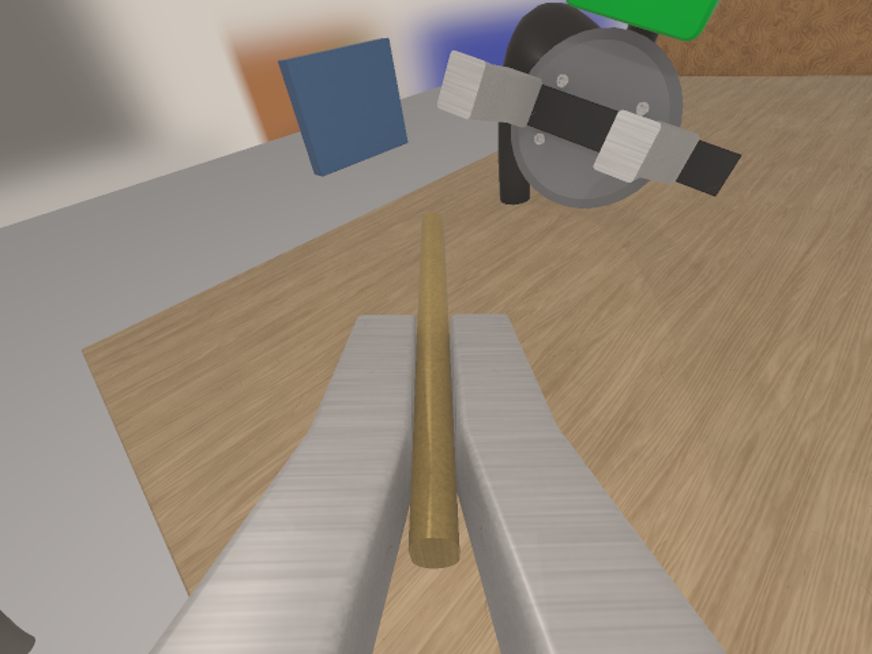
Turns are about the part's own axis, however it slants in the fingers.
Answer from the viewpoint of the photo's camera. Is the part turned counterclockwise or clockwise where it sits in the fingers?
Counterclockwise
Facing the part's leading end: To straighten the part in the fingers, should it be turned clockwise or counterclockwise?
Counterclockwise
